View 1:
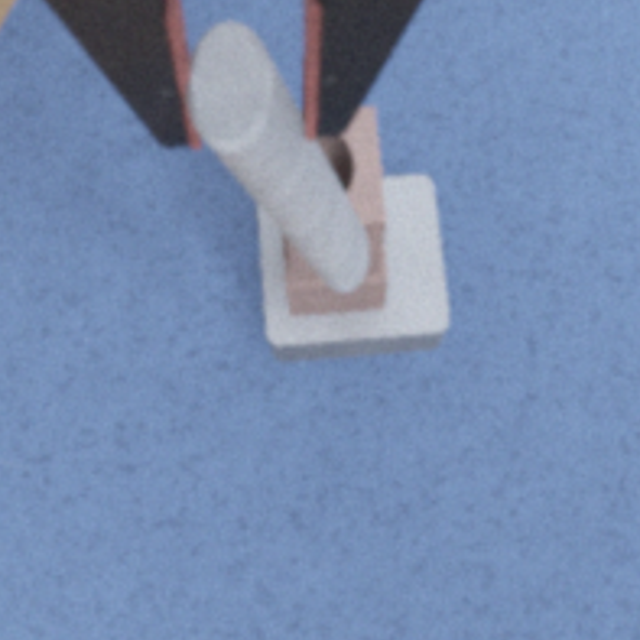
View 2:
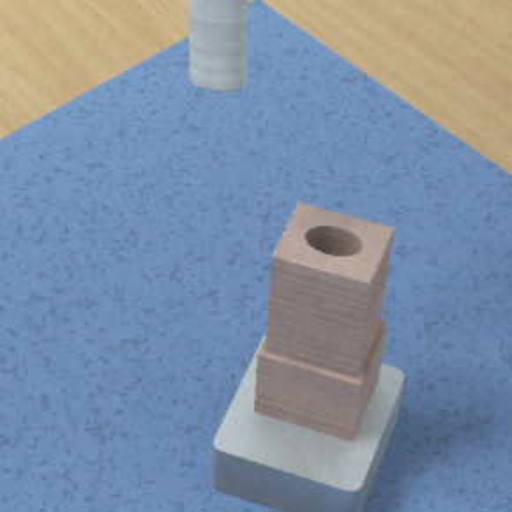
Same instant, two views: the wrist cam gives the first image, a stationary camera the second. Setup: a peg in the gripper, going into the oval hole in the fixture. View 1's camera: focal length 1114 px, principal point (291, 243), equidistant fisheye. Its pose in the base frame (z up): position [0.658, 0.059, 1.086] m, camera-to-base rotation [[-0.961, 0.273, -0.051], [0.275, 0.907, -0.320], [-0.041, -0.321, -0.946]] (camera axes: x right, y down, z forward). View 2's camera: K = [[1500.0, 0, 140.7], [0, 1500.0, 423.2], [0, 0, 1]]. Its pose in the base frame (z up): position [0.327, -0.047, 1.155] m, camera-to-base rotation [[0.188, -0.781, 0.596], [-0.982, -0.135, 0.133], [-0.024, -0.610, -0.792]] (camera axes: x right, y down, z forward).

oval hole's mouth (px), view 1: (330, 165)
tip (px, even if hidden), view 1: (342, 251)
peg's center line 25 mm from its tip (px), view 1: (319, 217)
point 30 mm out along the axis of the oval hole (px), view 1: (329, 109)
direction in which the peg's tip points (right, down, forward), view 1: [0.19, 0.23, 0.95]
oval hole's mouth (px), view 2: (333, 241)
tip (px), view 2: (218, 83)
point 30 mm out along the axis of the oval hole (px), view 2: (342, 161)
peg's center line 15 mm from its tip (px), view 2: (218, 32)
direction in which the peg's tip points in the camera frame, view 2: [0.04, 0.74, 0.67]
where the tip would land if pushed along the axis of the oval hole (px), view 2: (215, 207)
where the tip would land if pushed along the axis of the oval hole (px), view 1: (341, 316)
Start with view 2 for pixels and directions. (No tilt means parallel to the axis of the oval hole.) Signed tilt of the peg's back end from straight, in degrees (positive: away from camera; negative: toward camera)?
+10.1°
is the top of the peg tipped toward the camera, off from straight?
no
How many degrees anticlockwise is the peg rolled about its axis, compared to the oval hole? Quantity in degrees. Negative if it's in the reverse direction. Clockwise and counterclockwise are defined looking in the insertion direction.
0.0
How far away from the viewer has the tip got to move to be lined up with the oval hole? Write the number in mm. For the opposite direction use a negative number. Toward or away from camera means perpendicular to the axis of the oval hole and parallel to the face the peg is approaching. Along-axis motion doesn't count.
-11.1
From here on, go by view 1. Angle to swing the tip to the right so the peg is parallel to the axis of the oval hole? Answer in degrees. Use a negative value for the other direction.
-8.8
